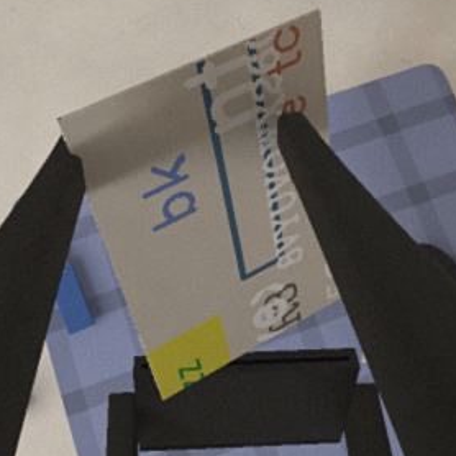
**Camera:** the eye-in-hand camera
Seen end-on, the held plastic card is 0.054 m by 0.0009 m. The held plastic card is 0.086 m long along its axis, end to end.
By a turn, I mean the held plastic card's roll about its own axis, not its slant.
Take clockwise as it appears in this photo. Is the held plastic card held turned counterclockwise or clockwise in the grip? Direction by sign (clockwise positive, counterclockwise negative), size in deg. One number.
-25
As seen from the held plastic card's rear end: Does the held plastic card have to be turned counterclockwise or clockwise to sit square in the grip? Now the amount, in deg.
clockwise, 25 deg
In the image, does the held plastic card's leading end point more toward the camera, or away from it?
away
